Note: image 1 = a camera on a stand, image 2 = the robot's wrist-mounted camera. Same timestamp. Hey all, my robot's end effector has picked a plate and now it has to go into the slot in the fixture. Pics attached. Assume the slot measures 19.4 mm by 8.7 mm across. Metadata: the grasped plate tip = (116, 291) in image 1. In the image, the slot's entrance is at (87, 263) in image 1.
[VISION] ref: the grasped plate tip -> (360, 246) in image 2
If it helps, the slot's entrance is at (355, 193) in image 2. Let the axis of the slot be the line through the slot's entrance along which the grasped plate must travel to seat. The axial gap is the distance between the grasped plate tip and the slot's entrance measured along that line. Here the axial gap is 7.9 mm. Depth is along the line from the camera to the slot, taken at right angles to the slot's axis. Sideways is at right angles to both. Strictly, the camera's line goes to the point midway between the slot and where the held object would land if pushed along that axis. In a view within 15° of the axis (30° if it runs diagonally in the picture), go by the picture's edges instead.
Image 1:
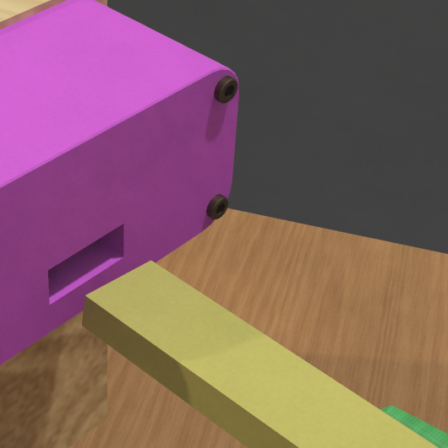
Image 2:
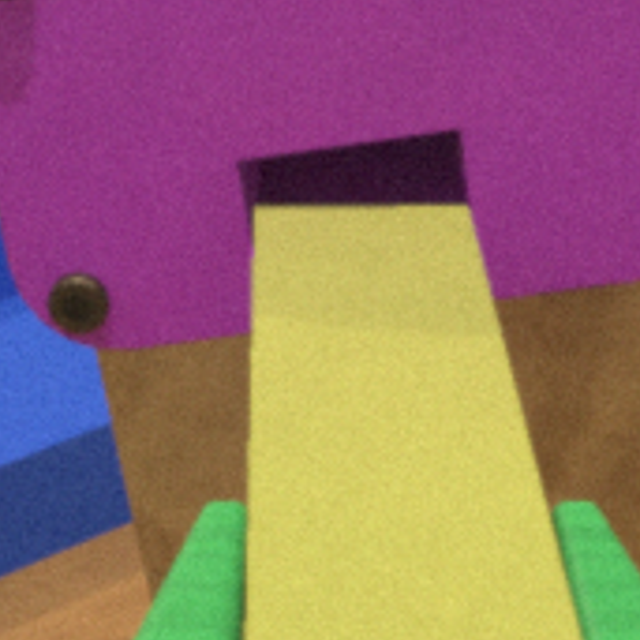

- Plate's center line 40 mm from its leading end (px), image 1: (287, 410)
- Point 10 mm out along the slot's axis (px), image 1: (123, 289)
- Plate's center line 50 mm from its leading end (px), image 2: (394, 533)
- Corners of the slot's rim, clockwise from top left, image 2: (236, 160), (461, 128), (472, 225), (253, 255)
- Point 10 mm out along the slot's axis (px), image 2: (357, 233)
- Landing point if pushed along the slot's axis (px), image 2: (359, 213)
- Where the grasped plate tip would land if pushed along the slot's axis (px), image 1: (87, 270)
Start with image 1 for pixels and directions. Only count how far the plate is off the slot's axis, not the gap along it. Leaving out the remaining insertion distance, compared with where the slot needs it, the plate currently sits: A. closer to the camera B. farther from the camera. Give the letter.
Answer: B
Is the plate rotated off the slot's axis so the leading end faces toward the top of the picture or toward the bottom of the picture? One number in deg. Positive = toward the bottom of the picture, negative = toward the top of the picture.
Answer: 1
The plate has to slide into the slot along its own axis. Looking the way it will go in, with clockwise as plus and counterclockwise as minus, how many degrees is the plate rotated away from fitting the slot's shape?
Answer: +8°
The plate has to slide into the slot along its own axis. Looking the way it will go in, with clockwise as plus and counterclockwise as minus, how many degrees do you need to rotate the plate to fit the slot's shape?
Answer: -8°
